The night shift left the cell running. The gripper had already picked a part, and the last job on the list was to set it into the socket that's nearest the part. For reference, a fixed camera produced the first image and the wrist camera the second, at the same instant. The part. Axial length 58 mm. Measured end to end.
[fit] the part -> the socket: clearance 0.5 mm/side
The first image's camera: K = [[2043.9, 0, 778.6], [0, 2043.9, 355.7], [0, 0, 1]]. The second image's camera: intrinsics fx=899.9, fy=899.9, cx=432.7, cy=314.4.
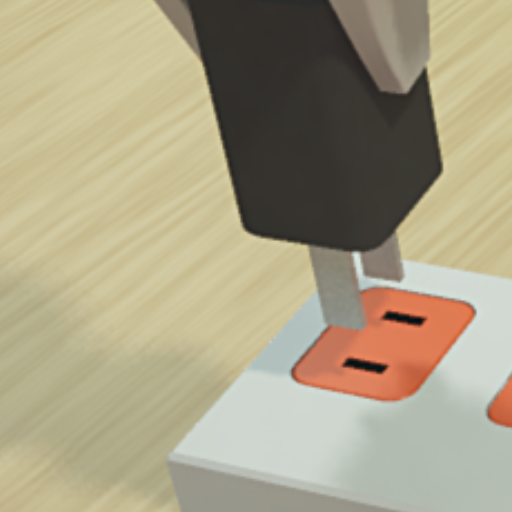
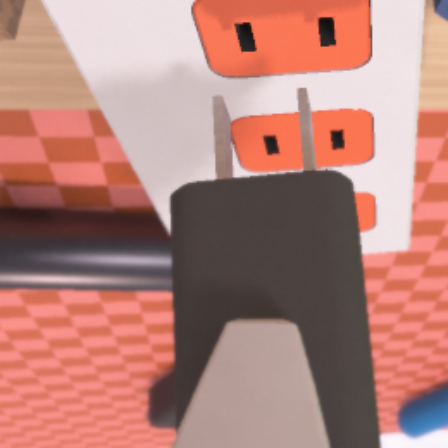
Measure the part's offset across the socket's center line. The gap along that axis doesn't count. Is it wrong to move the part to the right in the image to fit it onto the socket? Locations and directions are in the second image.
No
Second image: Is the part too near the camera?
No
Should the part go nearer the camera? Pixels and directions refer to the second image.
Yes
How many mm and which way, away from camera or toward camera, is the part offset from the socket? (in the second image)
1.5 mm away from the camera.
